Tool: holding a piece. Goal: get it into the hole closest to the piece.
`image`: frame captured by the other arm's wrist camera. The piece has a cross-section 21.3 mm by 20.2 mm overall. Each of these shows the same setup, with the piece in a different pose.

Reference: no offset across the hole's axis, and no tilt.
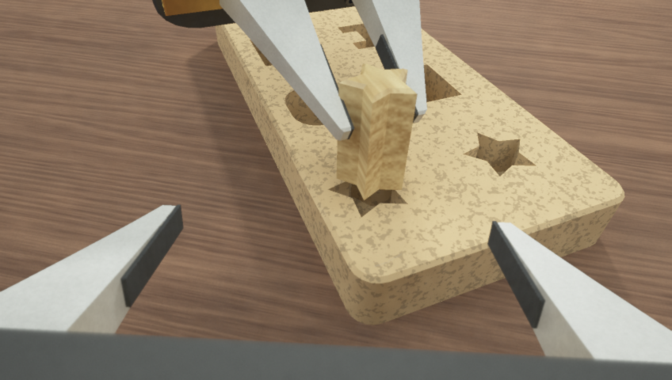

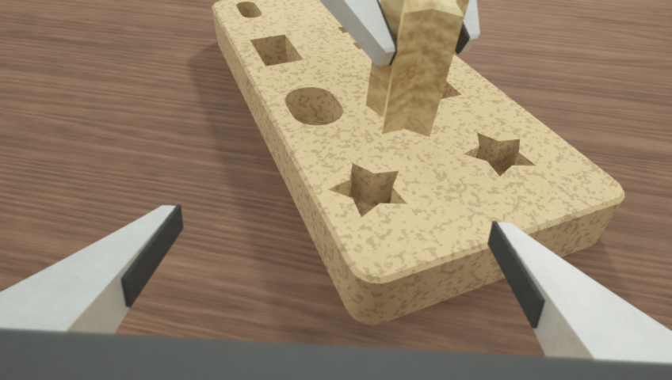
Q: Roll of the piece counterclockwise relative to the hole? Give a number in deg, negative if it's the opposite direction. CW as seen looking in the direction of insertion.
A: -23
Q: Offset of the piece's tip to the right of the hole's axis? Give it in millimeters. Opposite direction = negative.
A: +7
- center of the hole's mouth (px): [369, 187]
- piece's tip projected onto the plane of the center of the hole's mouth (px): [392, 189]

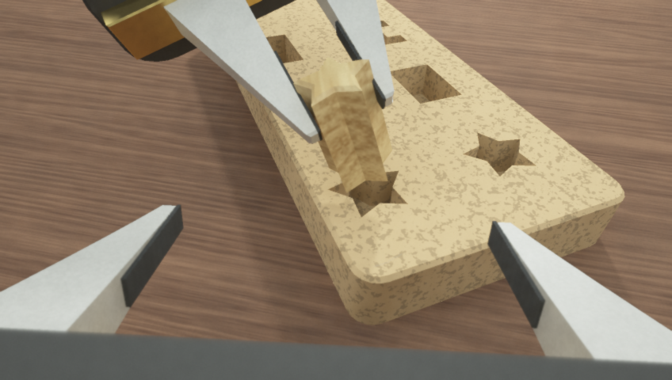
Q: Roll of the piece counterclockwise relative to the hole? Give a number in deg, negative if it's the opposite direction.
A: -16
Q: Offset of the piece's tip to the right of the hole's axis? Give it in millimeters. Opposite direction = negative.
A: -3
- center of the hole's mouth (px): [369, 187]
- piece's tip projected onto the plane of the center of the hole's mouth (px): [361, 187]

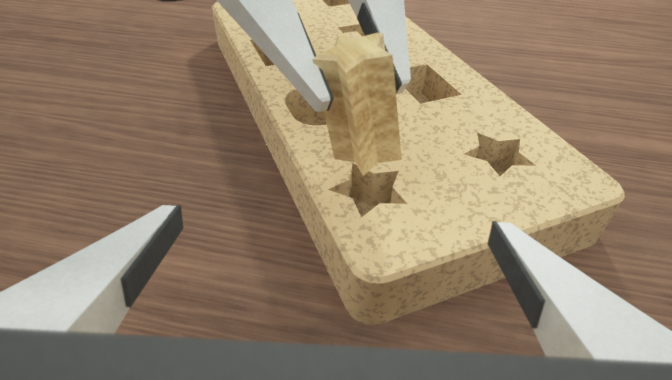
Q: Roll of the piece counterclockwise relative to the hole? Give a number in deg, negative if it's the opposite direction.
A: +1
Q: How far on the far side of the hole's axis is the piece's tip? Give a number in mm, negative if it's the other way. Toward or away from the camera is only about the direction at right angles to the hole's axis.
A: +2
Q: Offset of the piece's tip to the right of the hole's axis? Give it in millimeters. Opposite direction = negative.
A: -1
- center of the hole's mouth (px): [369, 187]
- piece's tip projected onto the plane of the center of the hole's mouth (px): [366, 183]

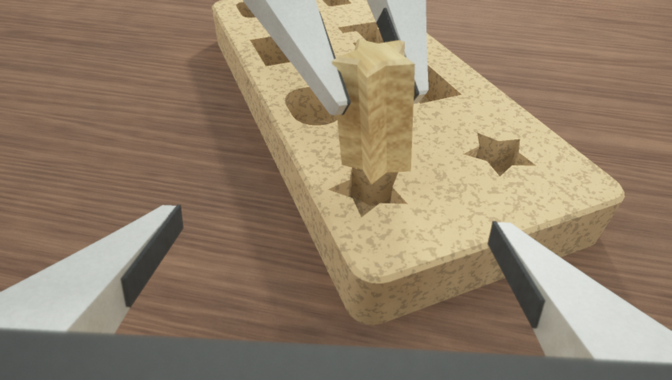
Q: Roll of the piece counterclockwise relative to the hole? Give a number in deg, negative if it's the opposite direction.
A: 0
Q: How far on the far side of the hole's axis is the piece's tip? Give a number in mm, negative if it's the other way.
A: -2
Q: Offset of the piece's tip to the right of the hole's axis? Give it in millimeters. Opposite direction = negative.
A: +2
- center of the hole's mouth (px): [369, 187]
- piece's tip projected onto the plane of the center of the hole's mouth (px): [374, 192]

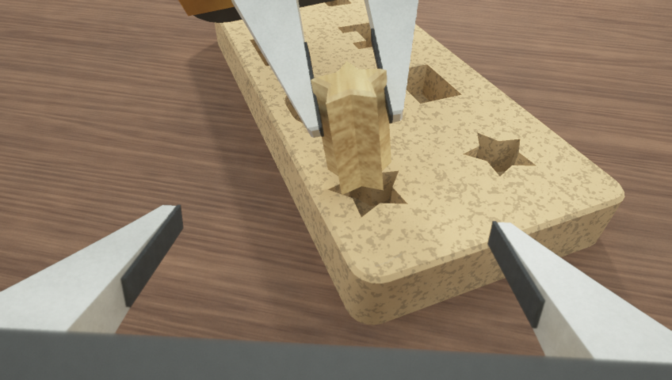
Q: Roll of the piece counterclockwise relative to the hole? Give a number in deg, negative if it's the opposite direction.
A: -20
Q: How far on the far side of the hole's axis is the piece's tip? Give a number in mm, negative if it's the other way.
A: +2
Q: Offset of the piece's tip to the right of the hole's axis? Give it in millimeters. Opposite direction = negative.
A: -3
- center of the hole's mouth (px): [369, 187]
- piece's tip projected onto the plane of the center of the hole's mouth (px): [359, 184]
